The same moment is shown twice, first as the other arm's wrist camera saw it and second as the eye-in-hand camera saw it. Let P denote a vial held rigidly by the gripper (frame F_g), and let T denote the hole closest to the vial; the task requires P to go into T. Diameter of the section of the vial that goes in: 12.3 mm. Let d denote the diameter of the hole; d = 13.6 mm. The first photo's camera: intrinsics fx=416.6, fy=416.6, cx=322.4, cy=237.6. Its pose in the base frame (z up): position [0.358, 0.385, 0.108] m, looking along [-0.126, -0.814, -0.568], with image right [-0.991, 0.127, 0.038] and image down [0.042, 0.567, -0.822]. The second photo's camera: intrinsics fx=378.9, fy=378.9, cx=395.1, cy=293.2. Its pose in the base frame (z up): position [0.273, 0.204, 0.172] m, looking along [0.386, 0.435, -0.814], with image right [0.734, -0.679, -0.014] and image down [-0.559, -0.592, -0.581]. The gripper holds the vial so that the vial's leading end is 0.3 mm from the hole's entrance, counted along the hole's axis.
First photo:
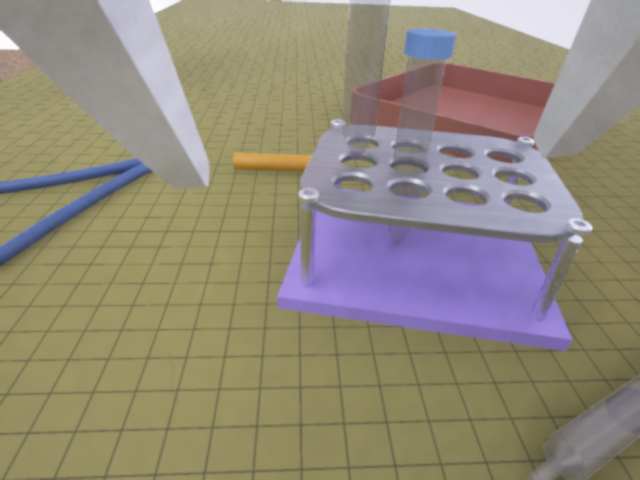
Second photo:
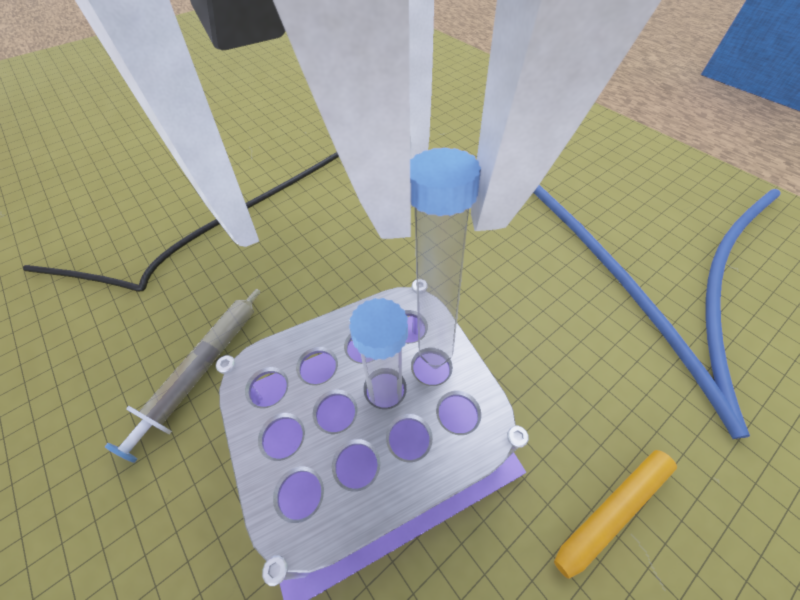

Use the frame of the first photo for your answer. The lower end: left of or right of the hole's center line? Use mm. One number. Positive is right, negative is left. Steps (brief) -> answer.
Lower end at (356, 158), hole at (359, 159)
Gap along the axis ≈ 0.3 mm
Pushed straight in, it lands at (355, 158)
Its miss has a component of 3.1 px left
Scale that way ≈ 2.6 px/mm
Offset = 3.1 / 2.6 = 1.2 mm
Answer: -1.2

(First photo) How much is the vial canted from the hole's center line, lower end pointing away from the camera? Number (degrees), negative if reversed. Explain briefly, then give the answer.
If it were straight, the vial would be seen about 67° from end-on
It's seen about 61° from end-on
Its top leans 67 - 61 = 6° closer to the camera, so its lower end points farther from the camera
Answer: 6
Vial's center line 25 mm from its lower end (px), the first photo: (361, 93)
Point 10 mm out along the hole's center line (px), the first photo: (361, 134)
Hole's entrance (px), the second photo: (431, 366)
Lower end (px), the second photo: (435, 365)
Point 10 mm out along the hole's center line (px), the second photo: (433, 354)
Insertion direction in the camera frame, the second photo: [0.01, 0.58, 0.81]
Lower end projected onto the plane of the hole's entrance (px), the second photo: (435, 365)

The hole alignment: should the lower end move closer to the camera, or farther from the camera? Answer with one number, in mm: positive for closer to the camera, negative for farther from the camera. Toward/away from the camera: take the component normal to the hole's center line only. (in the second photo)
0.4
